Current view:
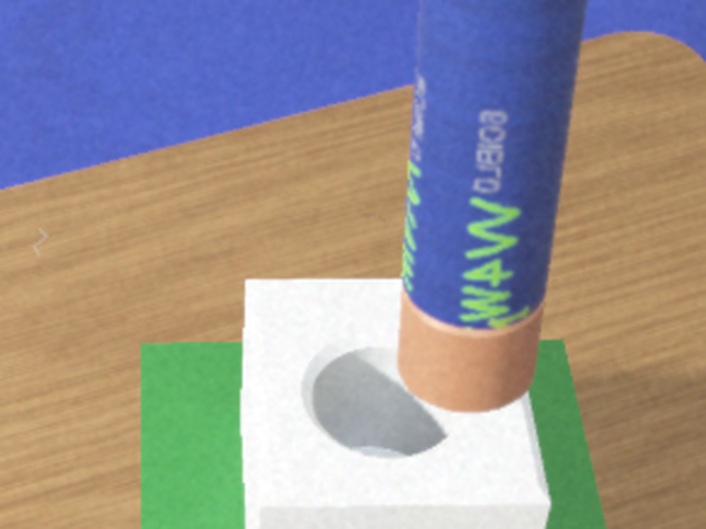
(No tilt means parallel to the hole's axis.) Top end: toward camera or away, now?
away

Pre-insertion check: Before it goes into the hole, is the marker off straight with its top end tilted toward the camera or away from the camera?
Its top end is tilted 1.8° away from the camera.

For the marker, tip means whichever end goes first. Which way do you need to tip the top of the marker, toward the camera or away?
toward

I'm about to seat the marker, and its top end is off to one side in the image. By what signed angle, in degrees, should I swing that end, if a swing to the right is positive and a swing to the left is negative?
2.7°

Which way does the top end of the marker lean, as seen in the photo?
Left

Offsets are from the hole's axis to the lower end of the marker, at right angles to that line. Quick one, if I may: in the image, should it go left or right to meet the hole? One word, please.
left

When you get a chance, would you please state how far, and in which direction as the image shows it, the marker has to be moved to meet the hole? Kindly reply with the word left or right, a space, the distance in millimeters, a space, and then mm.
left 8.4 mm

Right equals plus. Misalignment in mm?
8.4 mm

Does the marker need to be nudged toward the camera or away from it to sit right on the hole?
Away from it
